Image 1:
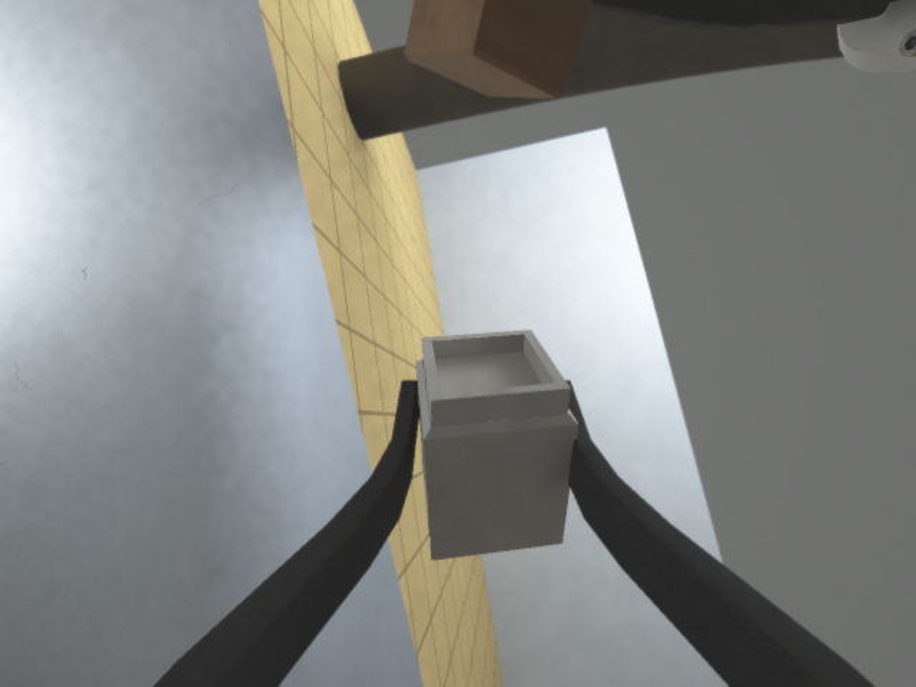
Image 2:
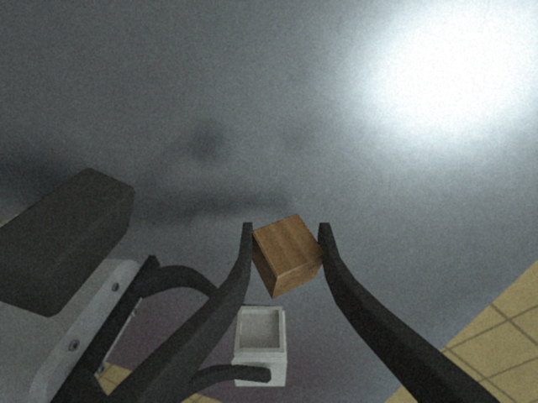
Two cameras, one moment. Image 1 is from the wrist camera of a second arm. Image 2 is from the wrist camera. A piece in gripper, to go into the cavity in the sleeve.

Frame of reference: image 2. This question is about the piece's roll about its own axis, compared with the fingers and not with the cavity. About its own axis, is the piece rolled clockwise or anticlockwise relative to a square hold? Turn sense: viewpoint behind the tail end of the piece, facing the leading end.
Anticlockwise
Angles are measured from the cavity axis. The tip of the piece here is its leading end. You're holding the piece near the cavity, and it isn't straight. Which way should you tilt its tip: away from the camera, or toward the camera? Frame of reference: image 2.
toward
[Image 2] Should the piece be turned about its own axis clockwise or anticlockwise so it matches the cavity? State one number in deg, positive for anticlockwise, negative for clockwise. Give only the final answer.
-28
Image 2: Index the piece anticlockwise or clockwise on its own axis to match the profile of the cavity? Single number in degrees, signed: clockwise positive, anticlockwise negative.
28
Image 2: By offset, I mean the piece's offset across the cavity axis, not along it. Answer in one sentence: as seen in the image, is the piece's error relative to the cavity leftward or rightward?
Its error is rightward.
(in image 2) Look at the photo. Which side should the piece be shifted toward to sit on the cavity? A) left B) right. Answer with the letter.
A
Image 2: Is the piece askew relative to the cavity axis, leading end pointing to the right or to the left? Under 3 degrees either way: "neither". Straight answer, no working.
Left
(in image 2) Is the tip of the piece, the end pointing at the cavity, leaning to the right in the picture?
No
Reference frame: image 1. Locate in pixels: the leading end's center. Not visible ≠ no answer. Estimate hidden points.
[481, 79]
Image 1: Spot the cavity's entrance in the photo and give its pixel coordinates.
[487, 360]
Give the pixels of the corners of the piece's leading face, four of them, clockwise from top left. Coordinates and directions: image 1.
[408, 60], [473, 55], [557, 98], [488, 96]
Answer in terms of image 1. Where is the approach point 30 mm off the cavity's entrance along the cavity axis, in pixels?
[490, 187]
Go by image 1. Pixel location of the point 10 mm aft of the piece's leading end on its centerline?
[499, 4]
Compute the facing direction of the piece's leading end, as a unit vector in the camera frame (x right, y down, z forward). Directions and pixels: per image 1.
[-0.25, 0.91, 0.34]
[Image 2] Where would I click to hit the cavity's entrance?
[259, 327]
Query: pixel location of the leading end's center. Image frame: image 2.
[281, 267]
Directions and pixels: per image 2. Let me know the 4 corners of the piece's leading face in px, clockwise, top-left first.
[252, 258], [289, 242], [311, 278], [272, 297]
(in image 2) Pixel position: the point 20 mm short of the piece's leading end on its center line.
[288, 242]
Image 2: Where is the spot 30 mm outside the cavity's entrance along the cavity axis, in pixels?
[258, 290]
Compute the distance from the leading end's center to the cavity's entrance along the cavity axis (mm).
45 mm
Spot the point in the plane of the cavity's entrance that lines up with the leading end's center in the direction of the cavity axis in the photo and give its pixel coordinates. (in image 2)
[278, 328]
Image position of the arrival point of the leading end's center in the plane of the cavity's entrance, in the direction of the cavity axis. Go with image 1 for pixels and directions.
[479, 337]
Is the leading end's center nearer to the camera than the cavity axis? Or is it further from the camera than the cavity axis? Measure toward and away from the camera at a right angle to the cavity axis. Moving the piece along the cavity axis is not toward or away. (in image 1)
Further
